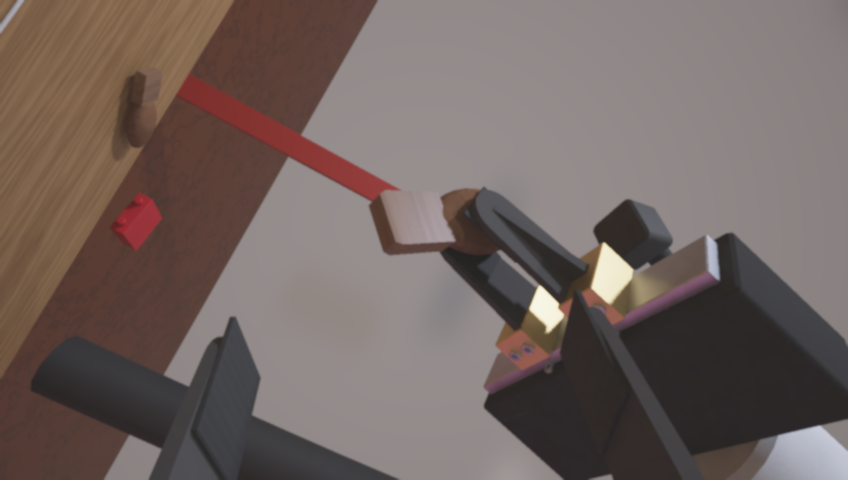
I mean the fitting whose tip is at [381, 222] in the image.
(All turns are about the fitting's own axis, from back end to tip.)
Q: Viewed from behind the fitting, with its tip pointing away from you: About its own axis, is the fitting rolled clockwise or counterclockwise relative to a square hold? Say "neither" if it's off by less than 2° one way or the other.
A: counterclockwise
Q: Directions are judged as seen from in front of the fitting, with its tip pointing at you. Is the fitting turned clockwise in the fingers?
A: yes
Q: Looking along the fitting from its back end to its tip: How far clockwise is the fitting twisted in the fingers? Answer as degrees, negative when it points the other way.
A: -6
